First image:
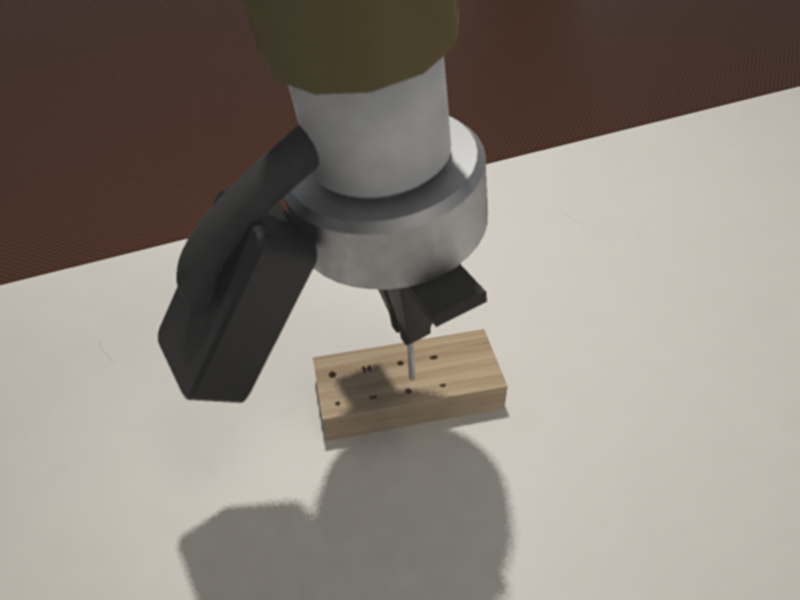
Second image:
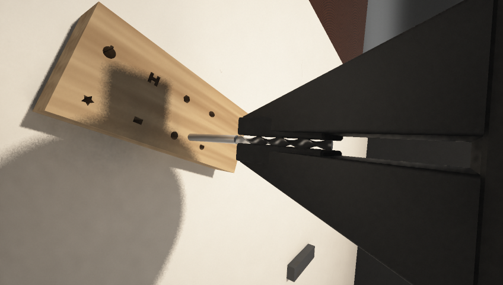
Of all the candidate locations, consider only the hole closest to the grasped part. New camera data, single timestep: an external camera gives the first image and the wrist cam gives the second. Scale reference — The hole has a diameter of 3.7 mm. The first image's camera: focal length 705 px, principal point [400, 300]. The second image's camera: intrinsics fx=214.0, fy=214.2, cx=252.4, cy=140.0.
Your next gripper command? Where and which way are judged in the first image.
Shift the grasped part 0.20 cm to the left and 0.09 cm toward the viewer. Then guide it straight in.
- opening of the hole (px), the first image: [408, 391]
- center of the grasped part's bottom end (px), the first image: [412, 378]
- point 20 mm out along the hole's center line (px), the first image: [407, 363]
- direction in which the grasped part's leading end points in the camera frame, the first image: [0.05, 0.73, 0.69]
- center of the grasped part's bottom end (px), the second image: [190, 137]
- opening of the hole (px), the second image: [174, 135]
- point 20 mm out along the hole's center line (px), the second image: [205, 138]
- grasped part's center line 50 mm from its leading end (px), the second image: [298, 142]
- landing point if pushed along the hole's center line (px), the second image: [178, 136]
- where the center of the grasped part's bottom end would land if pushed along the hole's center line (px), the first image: [412, 389]

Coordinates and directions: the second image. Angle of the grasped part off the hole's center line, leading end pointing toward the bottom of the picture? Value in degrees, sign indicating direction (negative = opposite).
1.2
